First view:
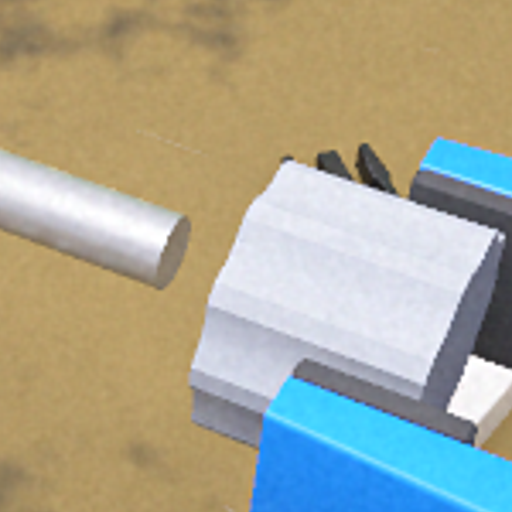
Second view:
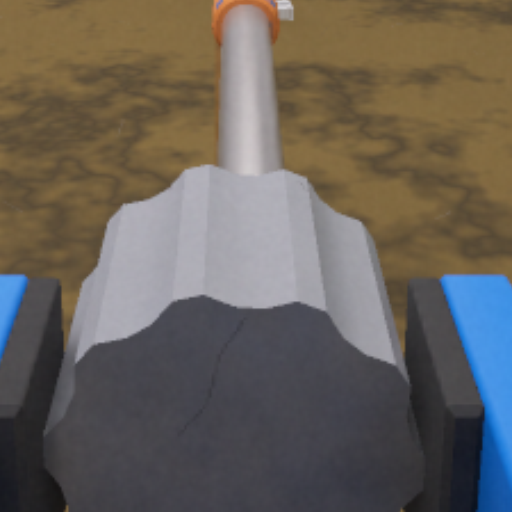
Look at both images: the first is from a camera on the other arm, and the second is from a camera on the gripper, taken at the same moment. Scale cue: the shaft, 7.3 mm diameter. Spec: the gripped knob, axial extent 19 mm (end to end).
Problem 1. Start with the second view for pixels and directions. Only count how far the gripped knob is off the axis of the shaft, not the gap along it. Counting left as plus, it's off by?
1.7 mm
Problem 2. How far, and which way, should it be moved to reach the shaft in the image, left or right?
1.7 mm right
